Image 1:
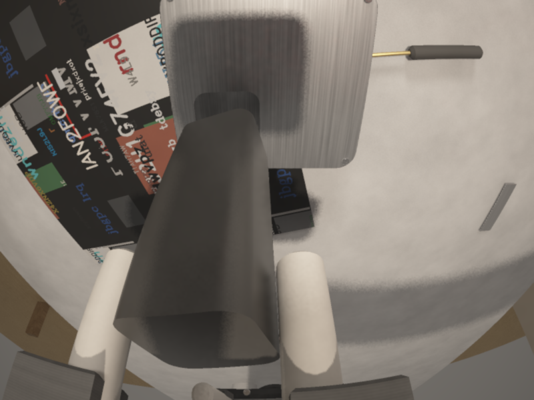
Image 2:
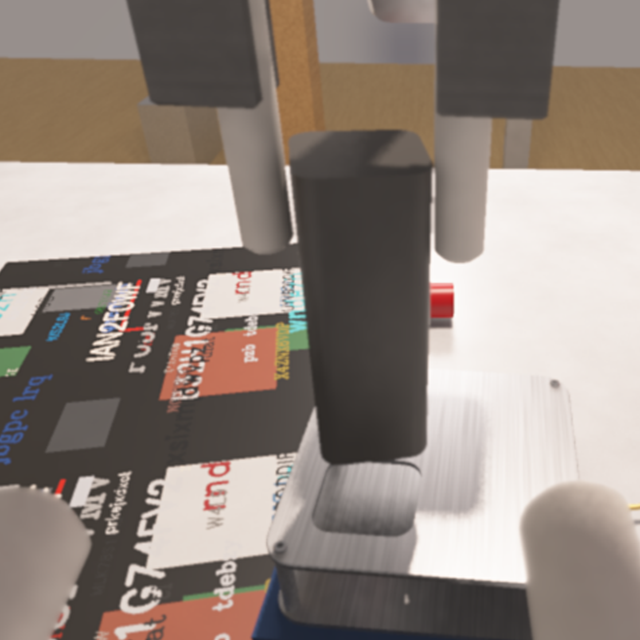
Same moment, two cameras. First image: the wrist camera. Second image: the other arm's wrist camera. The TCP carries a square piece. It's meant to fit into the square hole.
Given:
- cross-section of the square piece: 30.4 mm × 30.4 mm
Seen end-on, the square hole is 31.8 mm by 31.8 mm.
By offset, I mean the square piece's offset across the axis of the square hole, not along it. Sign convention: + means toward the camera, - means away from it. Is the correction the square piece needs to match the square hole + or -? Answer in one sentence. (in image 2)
The correction is +.
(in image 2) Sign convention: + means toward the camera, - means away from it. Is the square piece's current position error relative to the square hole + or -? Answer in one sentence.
The error is -.
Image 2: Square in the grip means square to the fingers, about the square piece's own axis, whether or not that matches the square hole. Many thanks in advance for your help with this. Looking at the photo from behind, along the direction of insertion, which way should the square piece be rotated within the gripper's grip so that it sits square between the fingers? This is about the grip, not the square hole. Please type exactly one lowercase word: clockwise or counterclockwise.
clockwise
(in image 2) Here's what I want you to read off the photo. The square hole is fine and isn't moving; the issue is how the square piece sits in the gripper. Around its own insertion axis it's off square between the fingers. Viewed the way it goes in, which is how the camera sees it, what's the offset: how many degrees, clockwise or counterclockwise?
15.4 degrees counterclockwise
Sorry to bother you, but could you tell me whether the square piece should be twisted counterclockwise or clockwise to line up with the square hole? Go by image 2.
Clockwise
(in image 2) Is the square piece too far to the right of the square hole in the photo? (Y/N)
Y
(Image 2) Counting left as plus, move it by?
2.3 mm
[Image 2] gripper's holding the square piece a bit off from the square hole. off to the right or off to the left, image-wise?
to the right
